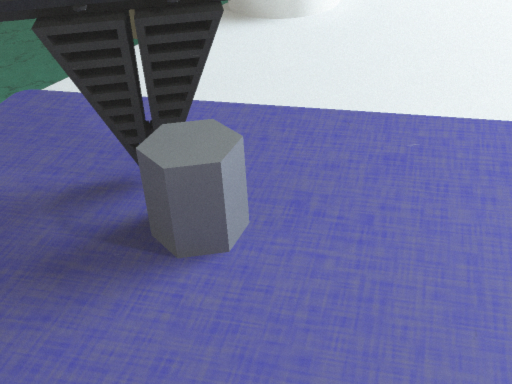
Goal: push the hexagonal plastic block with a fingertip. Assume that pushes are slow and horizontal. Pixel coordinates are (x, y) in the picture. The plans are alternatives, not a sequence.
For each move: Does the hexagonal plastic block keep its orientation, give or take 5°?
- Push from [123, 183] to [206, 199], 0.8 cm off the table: No.
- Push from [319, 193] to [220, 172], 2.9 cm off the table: Yes.
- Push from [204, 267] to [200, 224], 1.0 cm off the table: Yes.
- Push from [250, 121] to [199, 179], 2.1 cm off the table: Yes.
